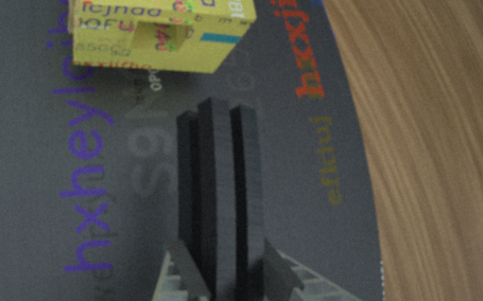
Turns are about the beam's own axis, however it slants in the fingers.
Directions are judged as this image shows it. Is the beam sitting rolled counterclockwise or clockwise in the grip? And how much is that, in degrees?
18.3° clockwise
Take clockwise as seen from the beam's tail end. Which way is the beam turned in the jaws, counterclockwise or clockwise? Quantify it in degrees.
18.3° clockwise
